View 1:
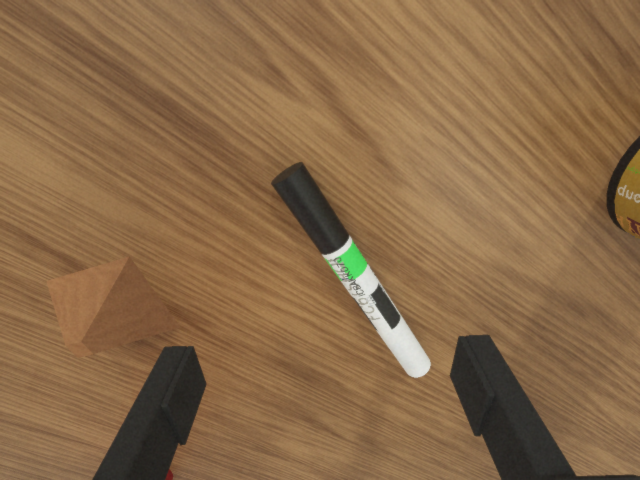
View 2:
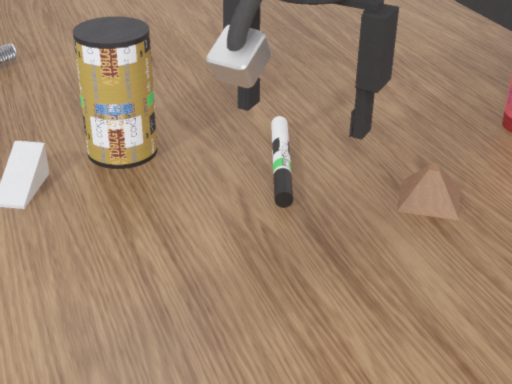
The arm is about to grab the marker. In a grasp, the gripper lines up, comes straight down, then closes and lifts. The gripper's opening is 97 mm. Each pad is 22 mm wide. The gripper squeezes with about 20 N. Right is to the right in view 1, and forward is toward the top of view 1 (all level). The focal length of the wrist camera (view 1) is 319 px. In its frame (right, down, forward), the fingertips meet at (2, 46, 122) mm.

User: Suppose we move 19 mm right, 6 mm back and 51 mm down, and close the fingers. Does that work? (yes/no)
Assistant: yes
